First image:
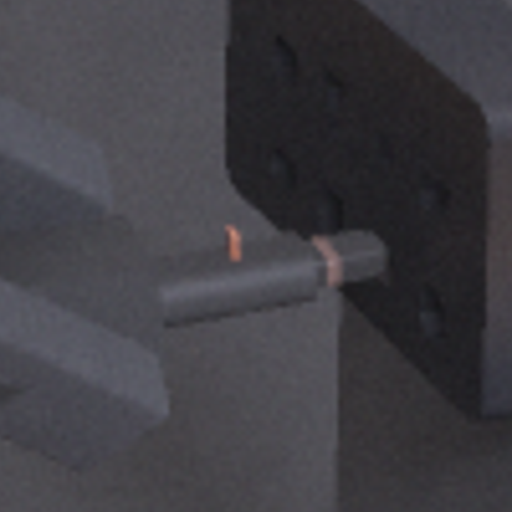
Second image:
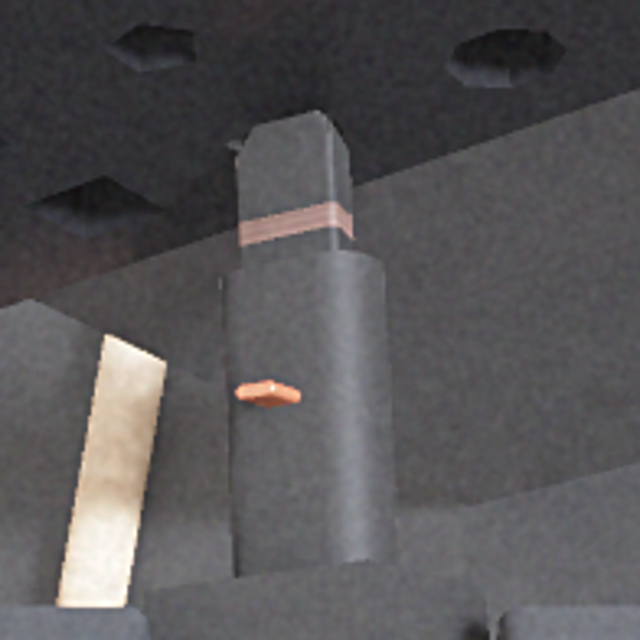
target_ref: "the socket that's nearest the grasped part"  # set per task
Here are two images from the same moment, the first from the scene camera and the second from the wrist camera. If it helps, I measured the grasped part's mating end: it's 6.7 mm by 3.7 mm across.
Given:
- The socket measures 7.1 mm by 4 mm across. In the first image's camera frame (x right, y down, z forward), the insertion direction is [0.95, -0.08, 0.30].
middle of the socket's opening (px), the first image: x=380, y=263
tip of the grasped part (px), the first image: x=381, y=252
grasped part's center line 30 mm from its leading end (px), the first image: x=131, y=298
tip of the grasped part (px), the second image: x=295, y=124
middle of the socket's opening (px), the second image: x=289, y=137
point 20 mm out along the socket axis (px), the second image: x=314, y=442
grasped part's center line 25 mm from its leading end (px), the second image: x=314, y=533
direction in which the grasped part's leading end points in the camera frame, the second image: [-0.05, -0.98, 0.17]
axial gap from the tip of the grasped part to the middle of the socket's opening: 1 mm
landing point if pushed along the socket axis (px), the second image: x=294, y=115
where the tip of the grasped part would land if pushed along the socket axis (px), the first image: x=386, y=251

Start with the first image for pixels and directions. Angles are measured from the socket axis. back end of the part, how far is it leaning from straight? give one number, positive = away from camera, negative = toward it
+7°

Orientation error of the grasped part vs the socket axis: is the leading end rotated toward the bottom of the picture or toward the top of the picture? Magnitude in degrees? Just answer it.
up, 3 degrees

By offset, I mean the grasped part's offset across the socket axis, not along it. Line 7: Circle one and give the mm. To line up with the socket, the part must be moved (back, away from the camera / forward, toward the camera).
Back, away from the camera, 3 mm

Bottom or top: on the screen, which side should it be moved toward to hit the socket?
bottom
